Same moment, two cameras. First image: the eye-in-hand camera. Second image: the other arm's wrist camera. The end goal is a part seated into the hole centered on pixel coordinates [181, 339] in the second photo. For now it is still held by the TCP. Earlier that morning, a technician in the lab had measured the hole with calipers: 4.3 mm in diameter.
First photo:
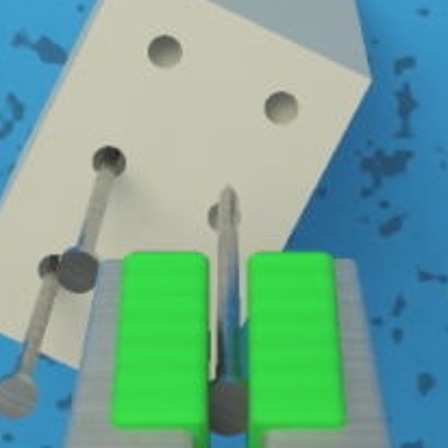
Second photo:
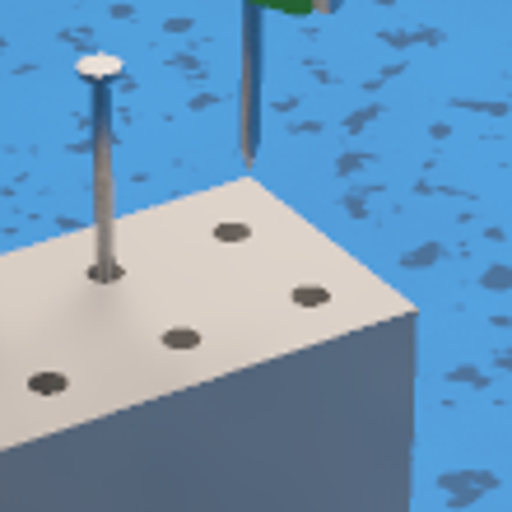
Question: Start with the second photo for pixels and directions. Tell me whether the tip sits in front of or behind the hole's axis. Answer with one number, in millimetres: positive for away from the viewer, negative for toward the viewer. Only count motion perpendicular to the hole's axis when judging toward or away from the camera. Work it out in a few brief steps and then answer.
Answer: The second photo: tip at (248, 170), hole at (181, 339)
The first photo: tip at (228, 184), hole at (224, 217)
Let g be the gap along the axis, d the offset away from the second photo's camera, and s the offset to the right in the second photo
s ≈ 7.1 mm
In the second photo it looks 17.3 mm out along the axis: 0.85 g + 0.53 d - 0.01 s = 17.3
In the first photo it looks -3.4 mm out along the axis: 0.47 g - 0.71 d - 0.53 s = -3.4
Solving: g = 14.7 mm, d = 9.2 mm
=> +9.2

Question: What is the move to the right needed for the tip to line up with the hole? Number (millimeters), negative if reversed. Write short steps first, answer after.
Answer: Tip at (248, 170), hole at (181, 339)
Gap along the axis ≈ 14.7 mm
Pushed straight in, it lands at (248, 291)
Its miss has a component of 67.8 px to the right
Scale that way ≈ 9.54 px/mm
Offset = 67.8 / 9.54 = 7.1 mm
=> -7.1

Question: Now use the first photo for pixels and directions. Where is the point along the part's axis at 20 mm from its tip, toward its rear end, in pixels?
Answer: (228, 286)

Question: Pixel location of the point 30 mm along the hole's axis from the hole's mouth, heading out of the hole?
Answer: (213, 368)

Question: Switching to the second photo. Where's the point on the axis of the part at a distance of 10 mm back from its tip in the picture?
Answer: (251, 84)

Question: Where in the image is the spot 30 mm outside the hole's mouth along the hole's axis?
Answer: (177, 80)

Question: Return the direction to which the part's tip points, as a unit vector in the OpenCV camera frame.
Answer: [0.03, 0.79, 0.61]

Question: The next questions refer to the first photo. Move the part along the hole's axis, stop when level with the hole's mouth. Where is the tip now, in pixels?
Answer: (232, 127)

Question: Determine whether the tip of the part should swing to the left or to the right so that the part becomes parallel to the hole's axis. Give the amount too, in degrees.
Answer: 2° right

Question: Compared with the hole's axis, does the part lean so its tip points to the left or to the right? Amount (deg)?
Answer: 2° left
